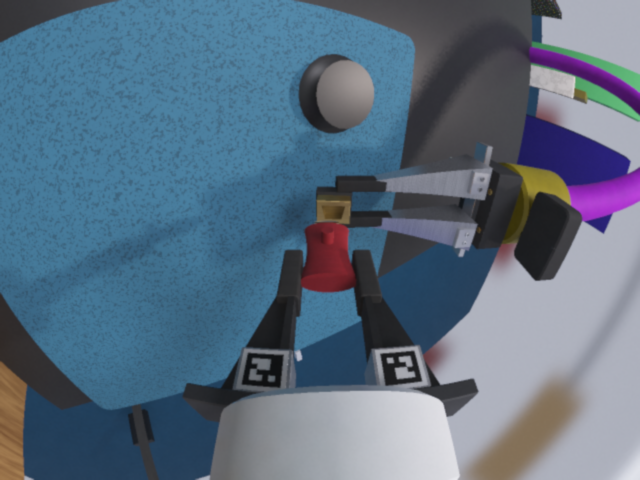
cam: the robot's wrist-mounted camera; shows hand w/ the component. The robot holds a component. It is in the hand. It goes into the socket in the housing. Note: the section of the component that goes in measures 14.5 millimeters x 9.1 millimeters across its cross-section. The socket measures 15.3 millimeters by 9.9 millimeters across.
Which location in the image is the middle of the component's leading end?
(326, 223)

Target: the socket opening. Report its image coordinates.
(333, 212)

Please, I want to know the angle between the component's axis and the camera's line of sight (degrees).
30°

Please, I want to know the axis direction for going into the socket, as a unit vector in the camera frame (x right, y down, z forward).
[0.08, -0.54, 0.84]

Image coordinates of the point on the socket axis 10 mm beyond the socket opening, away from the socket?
(332, 219)

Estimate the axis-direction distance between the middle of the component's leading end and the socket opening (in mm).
10 mm

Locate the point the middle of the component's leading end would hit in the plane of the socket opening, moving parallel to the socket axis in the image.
(327, 216)

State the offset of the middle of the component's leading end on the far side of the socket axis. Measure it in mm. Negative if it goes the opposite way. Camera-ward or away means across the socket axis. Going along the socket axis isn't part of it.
+3
